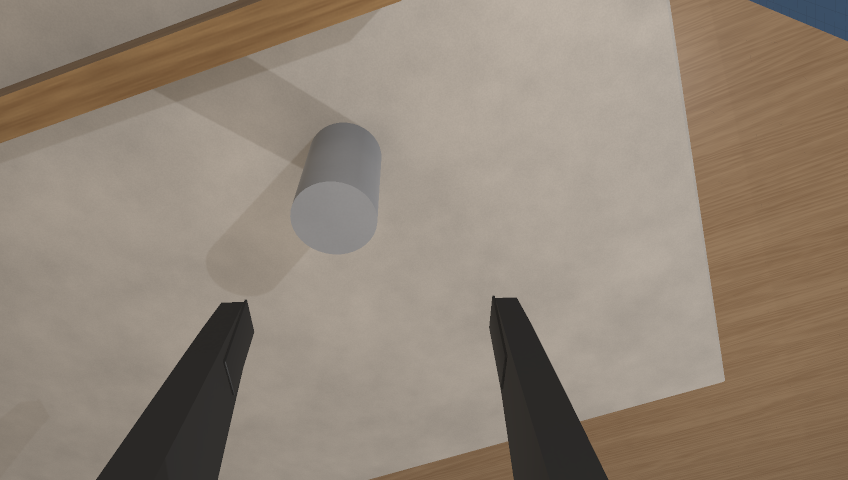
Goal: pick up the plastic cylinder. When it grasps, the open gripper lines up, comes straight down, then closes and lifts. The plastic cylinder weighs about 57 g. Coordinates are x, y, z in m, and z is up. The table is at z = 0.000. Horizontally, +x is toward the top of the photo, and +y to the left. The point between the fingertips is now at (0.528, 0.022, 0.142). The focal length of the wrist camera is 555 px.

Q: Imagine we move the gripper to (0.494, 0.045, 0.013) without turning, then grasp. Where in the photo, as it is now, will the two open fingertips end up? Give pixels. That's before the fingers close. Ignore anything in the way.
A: (273, 194) and (407, 192)

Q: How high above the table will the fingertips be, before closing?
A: 0.013 m

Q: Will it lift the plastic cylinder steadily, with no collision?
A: Yes.

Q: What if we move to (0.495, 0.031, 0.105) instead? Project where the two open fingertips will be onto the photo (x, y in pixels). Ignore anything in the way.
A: (264, 315) and (447, 312)

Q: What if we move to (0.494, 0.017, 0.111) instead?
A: (299, 327) and (486, 323)
